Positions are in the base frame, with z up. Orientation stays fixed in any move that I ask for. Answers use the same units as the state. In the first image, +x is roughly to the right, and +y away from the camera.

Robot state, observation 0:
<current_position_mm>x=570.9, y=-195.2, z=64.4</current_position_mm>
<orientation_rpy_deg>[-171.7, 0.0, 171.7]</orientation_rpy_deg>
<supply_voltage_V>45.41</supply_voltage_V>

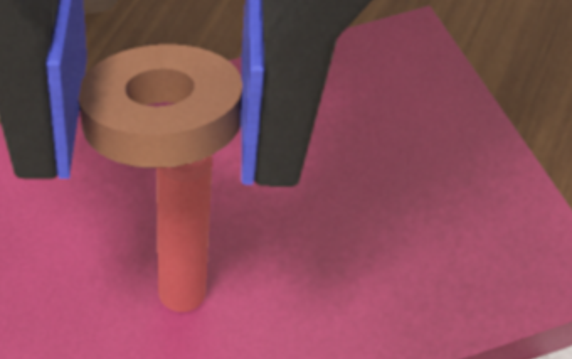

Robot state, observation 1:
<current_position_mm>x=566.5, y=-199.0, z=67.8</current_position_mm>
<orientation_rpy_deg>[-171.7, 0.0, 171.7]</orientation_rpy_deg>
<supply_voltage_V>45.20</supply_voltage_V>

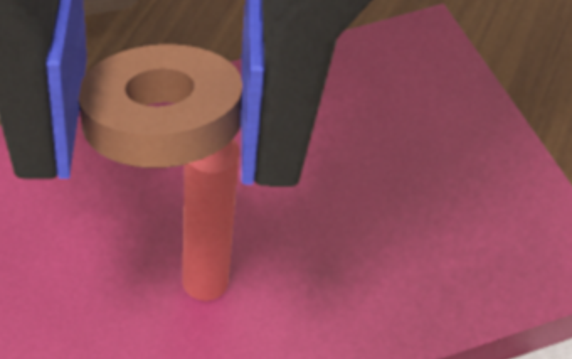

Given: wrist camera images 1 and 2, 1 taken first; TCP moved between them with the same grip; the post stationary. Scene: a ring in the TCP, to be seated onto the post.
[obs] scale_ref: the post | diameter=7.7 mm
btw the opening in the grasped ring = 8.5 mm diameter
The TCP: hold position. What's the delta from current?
x=0.0, y=0.0, z=0.0

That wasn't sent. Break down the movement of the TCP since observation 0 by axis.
x=-4.4, y=-3.8, z=3.4
